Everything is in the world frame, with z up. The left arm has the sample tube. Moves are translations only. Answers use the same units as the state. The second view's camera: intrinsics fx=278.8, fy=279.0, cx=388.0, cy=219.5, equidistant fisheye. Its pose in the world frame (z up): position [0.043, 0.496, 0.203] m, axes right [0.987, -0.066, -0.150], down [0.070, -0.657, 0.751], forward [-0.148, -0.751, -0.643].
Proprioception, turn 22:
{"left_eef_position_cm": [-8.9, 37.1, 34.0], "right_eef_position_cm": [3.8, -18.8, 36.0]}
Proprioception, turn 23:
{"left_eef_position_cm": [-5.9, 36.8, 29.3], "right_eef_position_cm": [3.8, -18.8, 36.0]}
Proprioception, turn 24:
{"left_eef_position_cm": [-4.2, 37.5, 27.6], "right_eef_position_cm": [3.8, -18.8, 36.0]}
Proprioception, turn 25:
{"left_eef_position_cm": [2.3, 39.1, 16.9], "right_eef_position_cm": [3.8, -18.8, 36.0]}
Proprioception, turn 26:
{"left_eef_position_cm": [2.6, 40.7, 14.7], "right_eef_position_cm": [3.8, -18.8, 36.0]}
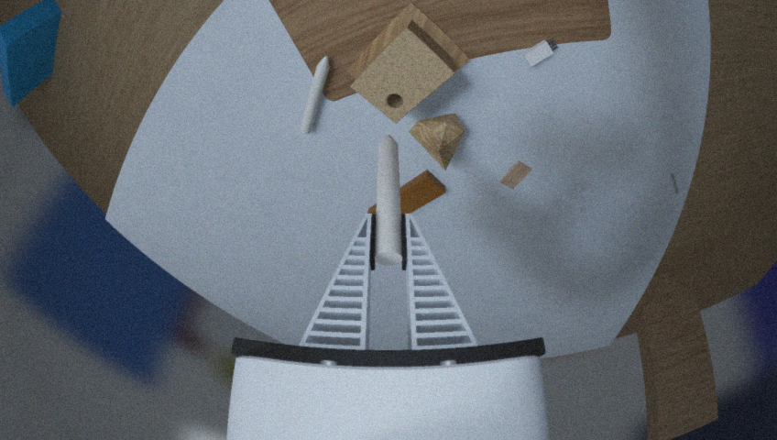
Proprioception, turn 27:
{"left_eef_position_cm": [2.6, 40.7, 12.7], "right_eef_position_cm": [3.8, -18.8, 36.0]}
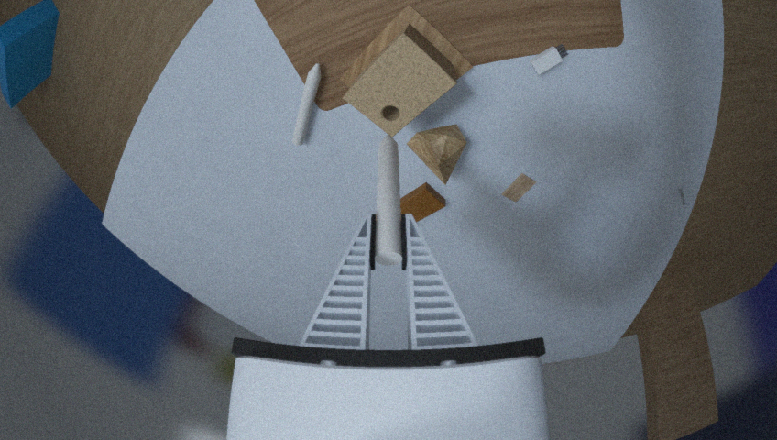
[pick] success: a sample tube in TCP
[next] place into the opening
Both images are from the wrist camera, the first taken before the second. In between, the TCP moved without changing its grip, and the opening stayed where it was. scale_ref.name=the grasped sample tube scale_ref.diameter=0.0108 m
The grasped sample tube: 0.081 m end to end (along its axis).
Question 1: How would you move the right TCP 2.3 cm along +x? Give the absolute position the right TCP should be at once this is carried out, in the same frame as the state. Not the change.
[6.1, -18.8, 36.0]
